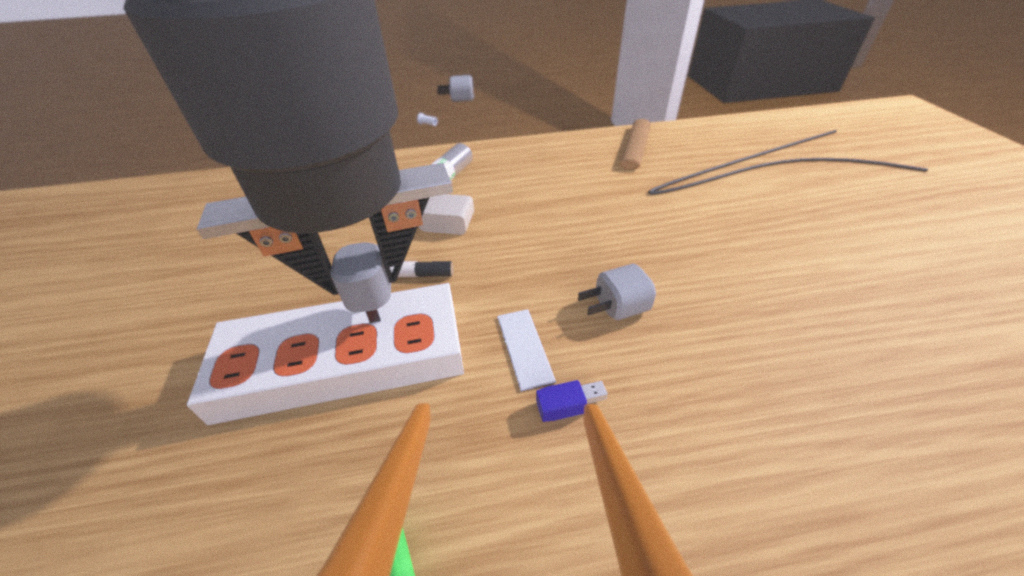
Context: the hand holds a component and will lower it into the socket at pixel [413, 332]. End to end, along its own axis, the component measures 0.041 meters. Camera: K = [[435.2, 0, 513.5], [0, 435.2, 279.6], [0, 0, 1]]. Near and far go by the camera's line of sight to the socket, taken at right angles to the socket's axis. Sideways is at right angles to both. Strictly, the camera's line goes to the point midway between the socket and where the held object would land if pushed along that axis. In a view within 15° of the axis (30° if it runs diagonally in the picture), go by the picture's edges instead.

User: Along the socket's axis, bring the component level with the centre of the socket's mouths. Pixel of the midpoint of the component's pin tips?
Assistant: (376, 313)
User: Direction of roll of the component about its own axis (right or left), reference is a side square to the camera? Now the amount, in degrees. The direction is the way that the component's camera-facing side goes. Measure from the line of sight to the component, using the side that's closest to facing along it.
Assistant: left, 16°
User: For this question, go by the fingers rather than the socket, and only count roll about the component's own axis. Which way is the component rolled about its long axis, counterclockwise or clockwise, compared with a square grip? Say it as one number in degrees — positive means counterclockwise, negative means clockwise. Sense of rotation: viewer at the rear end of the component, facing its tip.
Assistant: -6
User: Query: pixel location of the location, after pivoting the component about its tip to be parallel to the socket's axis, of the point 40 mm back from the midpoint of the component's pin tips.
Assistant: (356, 260)
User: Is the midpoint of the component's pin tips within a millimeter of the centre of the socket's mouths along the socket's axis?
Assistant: yes
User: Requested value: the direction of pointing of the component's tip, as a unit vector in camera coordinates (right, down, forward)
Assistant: [0.03, 0.72, 0.69]
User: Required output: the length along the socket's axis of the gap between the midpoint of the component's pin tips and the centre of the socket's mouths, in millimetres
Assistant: 0.1 mm
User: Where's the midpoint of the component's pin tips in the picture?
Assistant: (376, 313)
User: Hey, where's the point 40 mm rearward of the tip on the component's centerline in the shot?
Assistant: (356, 260)
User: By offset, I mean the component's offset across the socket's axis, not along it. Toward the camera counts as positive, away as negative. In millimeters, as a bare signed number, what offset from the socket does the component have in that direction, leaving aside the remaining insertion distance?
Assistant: -22.9
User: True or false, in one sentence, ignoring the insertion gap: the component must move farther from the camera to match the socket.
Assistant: False, it must not move farther from the camera.
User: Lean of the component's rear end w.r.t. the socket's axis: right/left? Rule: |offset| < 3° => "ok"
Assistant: ok
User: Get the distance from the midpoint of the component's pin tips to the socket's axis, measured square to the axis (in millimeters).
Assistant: 27.9 mm
